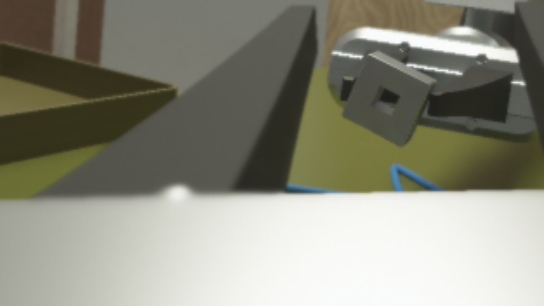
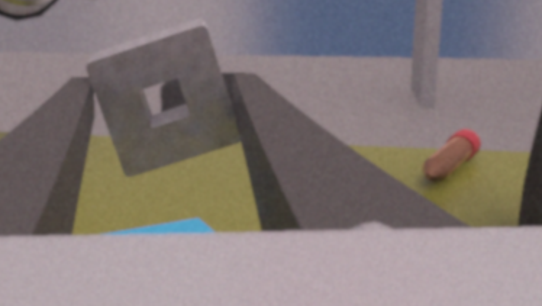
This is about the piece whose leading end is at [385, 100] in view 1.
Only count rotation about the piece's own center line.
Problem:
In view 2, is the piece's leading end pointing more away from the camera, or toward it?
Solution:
Away
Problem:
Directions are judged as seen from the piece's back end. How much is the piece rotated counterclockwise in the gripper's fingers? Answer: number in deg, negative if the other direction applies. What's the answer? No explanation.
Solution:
17
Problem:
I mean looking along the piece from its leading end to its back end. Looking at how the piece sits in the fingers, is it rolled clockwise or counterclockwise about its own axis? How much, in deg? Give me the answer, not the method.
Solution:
Clockwise, 17 deg
